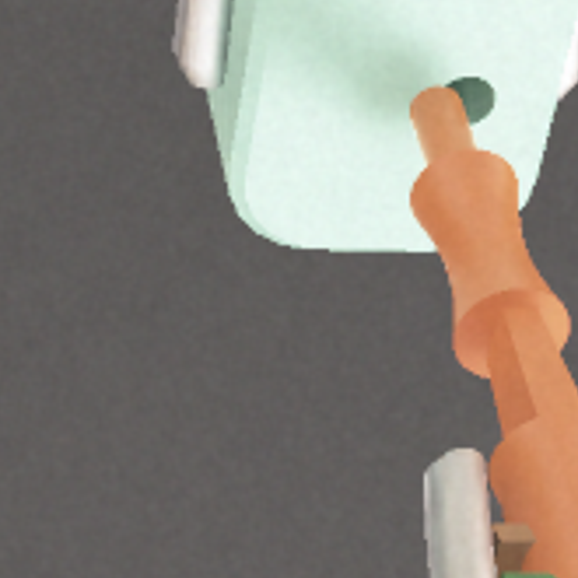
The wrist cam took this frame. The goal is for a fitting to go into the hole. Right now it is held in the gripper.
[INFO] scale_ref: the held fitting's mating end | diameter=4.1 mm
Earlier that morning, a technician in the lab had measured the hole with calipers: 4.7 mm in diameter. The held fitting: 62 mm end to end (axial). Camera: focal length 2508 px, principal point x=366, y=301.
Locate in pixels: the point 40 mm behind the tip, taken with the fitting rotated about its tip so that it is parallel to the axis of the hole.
x=556, y=465
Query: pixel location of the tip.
x=434, y=107
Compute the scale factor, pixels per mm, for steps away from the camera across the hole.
10.4
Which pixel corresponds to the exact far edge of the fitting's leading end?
x=441, y=127
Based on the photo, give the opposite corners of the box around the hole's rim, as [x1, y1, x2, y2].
[436, 76, 495, 126]
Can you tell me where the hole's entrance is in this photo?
x=466, y=101
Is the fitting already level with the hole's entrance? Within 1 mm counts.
Yes
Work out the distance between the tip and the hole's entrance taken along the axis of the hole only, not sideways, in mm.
0.1 mm
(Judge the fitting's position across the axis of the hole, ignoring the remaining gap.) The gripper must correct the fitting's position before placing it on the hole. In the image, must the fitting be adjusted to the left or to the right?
To the right
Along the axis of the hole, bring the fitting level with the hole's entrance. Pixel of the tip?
x=434, y=105
